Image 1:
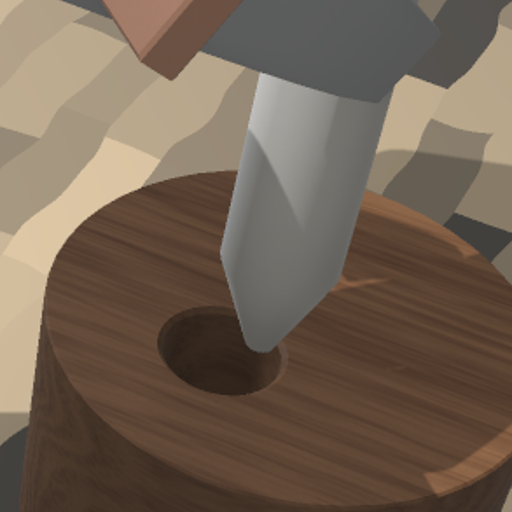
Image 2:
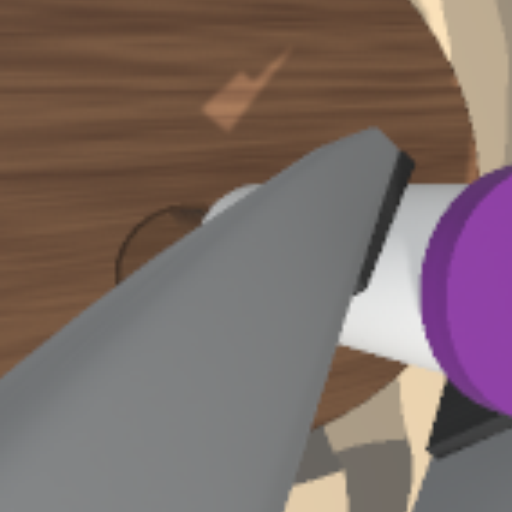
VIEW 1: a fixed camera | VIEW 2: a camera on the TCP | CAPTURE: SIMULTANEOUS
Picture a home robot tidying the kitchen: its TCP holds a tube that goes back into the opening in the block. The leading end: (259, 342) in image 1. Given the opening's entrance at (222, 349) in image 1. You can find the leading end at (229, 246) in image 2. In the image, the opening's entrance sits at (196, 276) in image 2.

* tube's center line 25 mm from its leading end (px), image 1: (286, 235)
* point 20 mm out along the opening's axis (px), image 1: (240, 267)
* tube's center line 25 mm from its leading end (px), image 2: (284, 254)
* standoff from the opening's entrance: 1.0 mm
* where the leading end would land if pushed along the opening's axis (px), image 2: (227, 246)
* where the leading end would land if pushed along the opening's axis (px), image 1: (258, 346)

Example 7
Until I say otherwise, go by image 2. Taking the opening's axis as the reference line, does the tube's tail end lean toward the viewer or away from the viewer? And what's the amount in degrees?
1 deg toward

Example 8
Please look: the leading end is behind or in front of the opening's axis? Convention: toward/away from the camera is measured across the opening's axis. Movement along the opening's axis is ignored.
behind

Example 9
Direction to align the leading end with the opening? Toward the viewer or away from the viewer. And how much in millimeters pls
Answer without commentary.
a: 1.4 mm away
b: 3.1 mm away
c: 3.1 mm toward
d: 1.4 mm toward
c

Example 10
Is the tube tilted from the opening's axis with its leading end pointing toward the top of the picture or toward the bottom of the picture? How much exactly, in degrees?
2 deg down

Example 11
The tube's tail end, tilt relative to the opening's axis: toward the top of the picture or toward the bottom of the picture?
up

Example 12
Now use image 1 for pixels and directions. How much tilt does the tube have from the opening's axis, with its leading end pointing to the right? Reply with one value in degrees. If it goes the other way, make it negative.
0

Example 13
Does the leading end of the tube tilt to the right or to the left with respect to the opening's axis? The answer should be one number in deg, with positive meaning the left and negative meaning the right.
0
